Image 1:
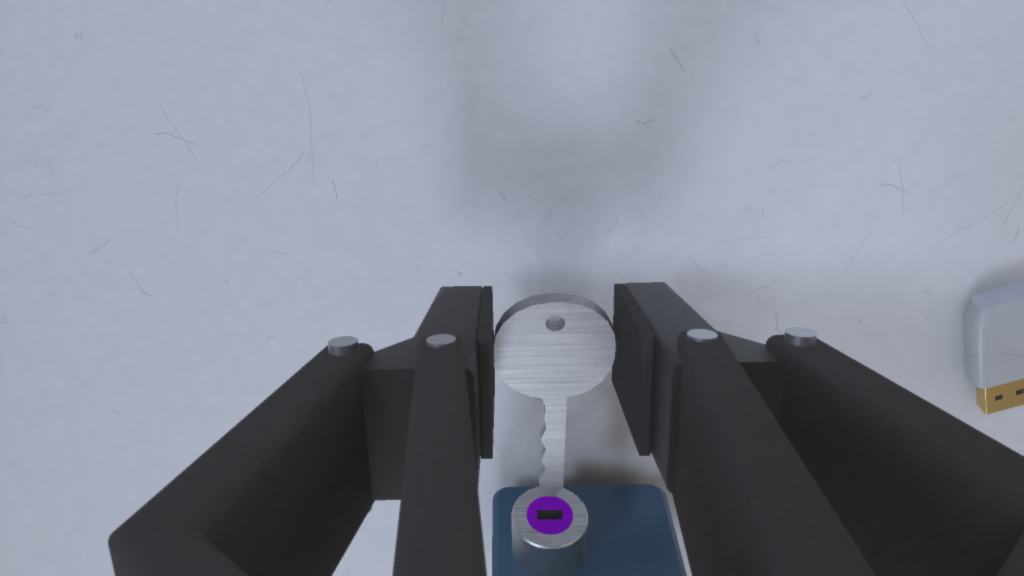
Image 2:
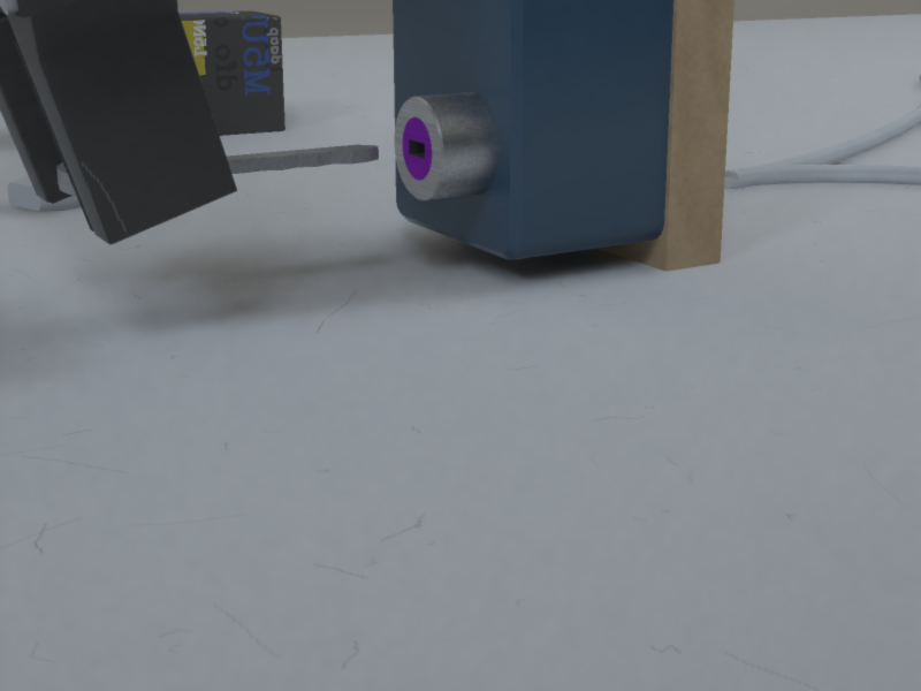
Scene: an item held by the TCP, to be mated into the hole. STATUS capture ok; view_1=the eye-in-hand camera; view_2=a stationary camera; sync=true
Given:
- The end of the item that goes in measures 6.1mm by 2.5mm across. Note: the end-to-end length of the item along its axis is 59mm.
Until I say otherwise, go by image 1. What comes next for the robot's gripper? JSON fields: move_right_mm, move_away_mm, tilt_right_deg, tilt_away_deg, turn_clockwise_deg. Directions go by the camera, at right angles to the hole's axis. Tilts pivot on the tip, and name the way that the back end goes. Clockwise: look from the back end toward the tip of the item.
{"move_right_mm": 0.0, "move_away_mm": 0.1, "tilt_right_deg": 0, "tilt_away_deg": 0, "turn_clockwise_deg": 0}
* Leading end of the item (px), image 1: (550, 492)
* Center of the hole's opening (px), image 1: (549, 514)
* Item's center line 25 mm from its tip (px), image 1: (552, 420)
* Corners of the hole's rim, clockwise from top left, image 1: (536, 510), (562, 509), (562, 519), (537, 519)
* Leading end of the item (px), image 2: (376, 152)
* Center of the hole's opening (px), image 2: (417, 148)
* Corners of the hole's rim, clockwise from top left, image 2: (408, 138), (425, 143), (425, 158), (409, 154)
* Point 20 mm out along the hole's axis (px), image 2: (321, 157)
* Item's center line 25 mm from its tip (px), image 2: (252, 163)
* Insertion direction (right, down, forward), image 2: [0.87, -0.15, 0.48]
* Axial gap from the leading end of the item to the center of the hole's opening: 9 mm
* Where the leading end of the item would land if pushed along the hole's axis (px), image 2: (417, 148)
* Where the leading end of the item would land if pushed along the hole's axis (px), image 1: (549, 515)
